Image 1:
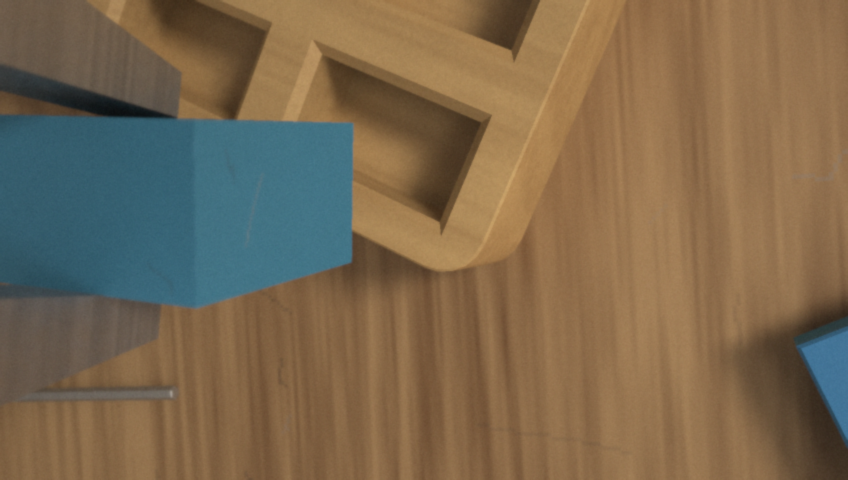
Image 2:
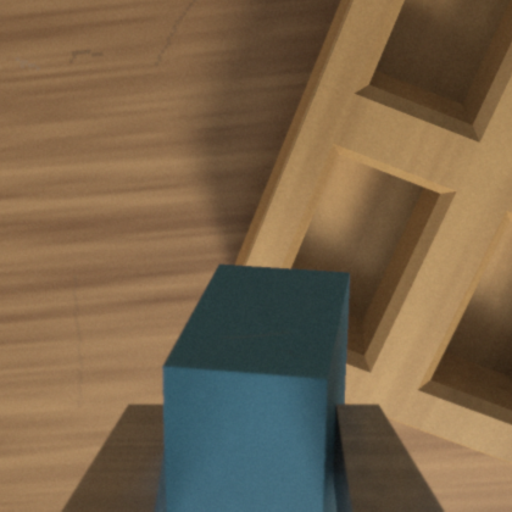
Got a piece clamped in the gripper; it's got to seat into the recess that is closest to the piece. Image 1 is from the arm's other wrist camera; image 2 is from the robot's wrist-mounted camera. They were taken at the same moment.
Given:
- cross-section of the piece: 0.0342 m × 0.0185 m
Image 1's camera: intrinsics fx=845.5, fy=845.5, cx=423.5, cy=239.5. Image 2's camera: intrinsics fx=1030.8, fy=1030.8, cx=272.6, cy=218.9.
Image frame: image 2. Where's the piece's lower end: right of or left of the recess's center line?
Left
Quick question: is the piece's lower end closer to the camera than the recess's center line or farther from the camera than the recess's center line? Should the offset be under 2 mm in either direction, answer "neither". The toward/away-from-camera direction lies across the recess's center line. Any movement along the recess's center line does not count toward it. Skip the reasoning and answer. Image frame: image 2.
neither
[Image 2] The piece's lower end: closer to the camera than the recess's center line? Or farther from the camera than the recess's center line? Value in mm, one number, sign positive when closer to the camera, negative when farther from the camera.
-0.5
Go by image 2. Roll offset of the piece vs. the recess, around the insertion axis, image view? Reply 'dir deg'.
ccw 20
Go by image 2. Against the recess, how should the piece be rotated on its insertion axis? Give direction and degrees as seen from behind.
Clockwise 20°
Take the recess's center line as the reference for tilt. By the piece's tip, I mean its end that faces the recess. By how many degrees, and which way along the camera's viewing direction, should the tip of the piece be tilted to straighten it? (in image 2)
2° toward the camera
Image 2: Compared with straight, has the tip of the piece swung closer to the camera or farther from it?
farther
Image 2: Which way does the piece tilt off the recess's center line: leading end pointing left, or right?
Right
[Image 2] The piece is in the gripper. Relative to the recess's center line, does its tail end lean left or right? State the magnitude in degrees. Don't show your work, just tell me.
5° left
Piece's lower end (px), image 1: (244, 186)
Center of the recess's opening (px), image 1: (374, 135)
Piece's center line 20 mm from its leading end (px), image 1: (145, 196)
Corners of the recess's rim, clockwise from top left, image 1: (316, 52), (477, 121), (435, 222), (281, 148)
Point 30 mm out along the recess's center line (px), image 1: (293, 118)
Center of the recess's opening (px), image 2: (352, 262)
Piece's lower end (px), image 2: (282, 378)
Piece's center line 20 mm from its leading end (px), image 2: (260, 449)
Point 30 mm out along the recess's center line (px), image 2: (355, 335)
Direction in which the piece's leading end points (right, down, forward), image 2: [0.15, -0.31, 0.94]
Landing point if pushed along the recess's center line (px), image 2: (293, 263)
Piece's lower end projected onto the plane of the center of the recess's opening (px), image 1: (374, 193)
